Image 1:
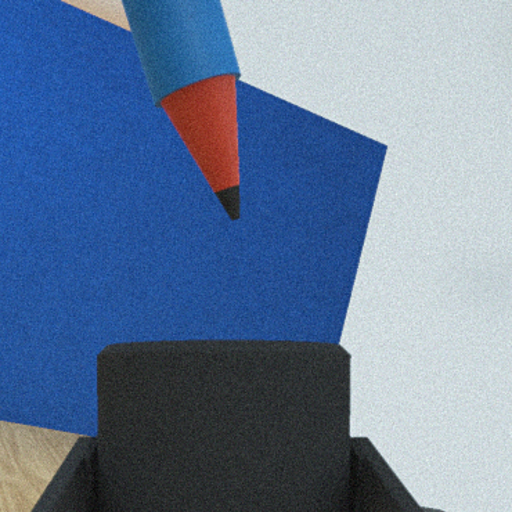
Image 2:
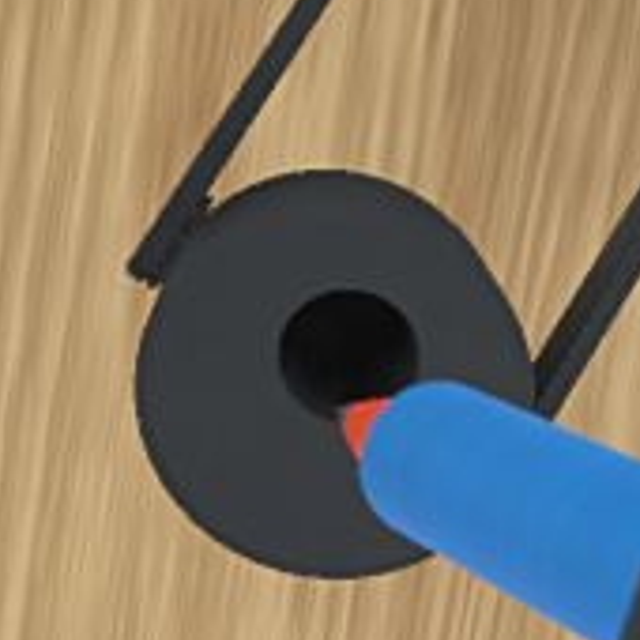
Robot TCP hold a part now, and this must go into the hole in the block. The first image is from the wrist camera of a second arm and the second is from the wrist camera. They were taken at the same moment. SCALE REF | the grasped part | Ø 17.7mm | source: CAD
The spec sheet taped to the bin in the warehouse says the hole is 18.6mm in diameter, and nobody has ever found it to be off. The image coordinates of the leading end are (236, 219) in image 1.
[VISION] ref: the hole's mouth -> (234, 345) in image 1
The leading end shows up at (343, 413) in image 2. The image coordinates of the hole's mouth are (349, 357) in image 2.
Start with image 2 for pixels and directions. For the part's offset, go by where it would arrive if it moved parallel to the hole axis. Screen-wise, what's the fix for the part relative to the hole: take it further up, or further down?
Take it further up on the screen.
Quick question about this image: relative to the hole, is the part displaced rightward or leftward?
It's displaced leftward.
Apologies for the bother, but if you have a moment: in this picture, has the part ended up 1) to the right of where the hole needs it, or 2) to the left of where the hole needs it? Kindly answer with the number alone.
2
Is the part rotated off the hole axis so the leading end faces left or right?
Left
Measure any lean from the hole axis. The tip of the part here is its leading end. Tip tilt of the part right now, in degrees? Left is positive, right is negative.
+22°
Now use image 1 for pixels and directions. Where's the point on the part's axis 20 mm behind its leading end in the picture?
(205, 118)
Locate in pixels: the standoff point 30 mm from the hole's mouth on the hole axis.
(234, 194)
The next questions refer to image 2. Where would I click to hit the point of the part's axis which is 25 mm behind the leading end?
(434, 459)
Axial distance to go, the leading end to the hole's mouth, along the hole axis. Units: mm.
25.6 mm
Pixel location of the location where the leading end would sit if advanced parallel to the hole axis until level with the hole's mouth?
(338, 369)
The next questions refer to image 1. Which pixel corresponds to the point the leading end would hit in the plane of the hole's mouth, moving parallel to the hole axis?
(235, 345)
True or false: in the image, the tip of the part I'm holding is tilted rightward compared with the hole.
True
